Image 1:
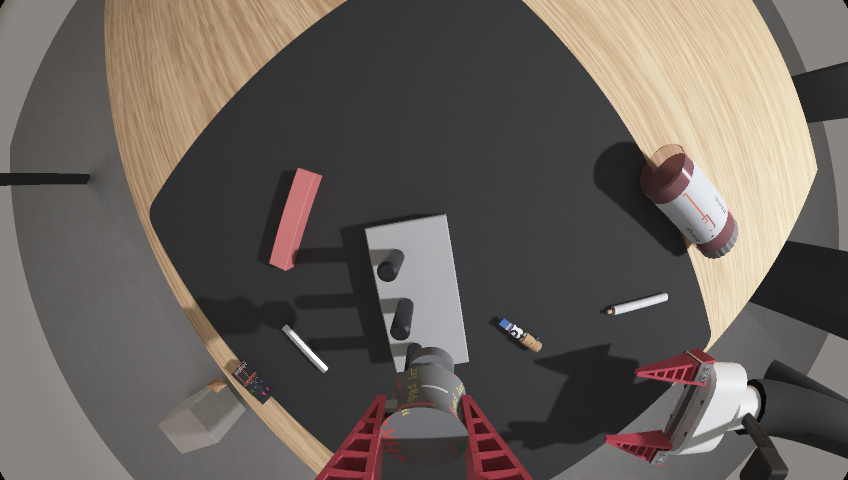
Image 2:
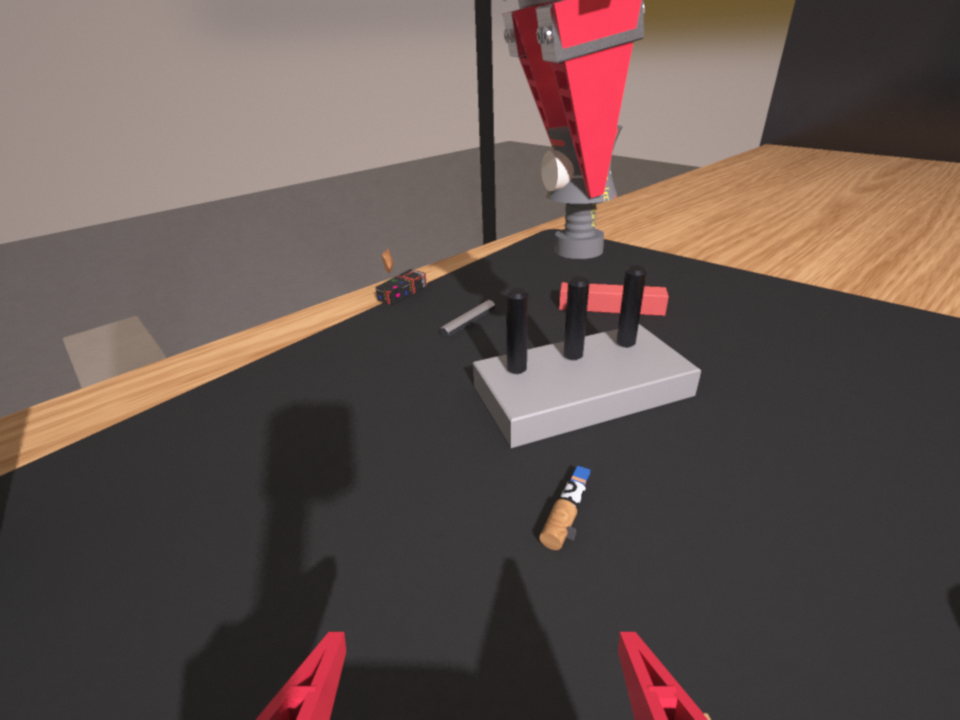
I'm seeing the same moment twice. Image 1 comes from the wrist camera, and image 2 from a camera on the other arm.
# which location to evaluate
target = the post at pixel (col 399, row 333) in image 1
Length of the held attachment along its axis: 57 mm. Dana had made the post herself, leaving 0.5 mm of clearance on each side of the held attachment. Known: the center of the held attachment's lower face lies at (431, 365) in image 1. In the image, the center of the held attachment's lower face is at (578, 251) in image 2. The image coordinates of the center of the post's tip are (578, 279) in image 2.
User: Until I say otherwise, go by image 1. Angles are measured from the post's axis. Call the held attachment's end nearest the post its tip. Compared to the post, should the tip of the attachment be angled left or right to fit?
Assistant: Left.
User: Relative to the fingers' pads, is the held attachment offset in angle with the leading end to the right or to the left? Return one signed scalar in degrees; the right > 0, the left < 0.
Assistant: 4
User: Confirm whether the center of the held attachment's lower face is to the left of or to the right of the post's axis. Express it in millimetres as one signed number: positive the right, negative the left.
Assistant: 19.4
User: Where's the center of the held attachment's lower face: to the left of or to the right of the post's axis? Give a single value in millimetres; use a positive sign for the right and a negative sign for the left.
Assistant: 19.4
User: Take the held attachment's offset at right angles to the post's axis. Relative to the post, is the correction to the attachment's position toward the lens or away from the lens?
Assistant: Toward the lens
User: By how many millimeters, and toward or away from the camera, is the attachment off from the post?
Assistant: 6.7 mm away from the camera.
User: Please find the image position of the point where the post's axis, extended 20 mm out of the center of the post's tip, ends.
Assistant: (396, 348)
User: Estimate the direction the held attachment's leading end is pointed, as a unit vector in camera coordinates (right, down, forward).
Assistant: [0.07, -0.12, 0.99]
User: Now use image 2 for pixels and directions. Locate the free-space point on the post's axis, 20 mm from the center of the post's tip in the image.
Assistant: (581, 244)
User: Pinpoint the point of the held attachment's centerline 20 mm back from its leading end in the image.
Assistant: (580, 211)
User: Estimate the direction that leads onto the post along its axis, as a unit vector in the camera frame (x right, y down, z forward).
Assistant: [0.04, 0.85, 0.53]
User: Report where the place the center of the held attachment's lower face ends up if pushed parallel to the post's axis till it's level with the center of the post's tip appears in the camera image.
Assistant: (575, 294)
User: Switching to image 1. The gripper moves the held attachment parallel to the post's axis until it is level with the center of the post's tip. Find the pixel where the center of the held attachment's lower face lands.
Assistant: (431, 345)
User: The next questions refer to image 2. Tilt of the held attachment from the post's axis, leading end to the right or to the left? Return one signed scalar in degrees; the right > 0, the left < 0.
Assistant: 1
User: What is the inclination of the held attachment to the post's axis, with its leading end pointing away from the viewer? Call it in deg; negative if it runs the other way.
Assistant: -3
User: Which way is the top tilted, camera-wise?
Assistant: Away from the camera.
